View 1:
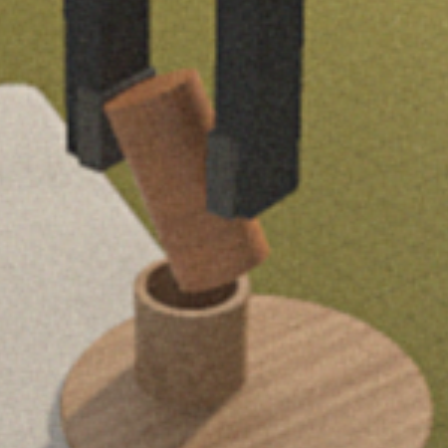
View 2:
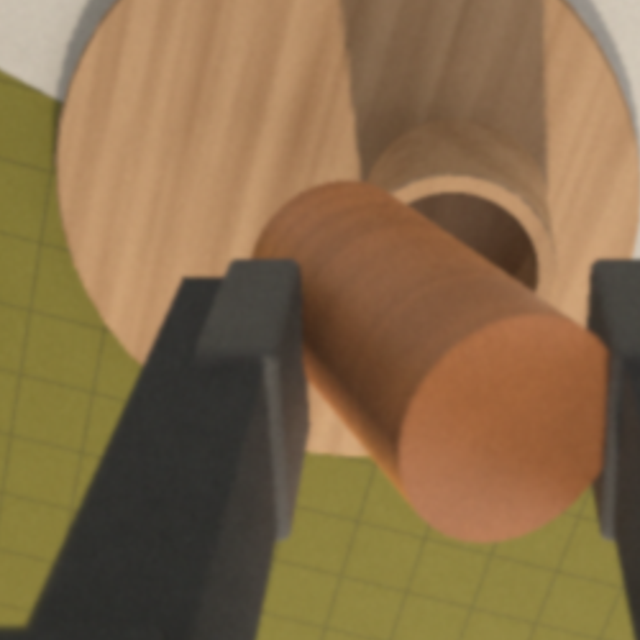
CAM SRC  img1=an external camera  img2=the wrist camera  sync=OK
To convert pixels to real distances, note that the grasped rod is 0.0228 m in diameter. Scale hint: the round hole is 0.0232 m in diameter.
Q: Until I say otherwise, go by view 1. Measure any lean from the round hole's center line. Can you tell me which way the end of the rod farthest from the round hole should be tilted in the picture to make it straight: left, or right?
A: Right

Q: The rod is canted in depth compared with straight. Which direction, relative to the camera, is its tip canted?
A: Toward the camera

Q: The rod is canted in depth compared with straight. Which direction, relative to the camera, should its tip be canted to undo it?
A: Away from the camera

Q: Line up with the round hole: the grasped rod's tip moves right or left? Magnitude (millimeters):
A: Left, 7.8 mm

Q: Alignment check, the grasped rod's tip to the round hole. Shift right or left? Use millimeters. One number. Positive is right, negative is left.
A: -7.8

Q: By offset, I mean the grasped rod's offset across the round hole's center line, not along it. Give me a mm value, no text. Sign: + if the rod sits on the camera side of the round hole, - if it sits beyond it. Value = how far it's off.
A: 12.9

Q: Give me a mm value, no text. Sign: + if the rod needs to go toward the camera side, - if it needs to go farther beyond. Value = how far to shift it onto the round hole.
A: -12.9
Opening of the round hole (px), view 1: (191, 283)
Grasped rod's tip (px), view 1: (224, 268)
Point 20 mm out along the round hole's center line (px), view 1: (191, 212)
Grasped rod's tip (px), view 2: (338, 270)
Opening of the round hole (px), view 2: (452, 273)
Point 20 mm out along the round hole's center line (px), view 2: (450, 339)
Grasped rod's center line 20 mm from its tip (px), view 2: (402, 328)
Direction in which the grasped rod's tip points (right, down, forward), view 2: [-0.42, -0.35, 0.84]
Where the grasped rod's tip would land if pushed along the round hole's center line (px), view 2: (348, 232)
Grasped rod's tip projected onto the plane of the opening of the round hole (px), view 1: (223, 314)
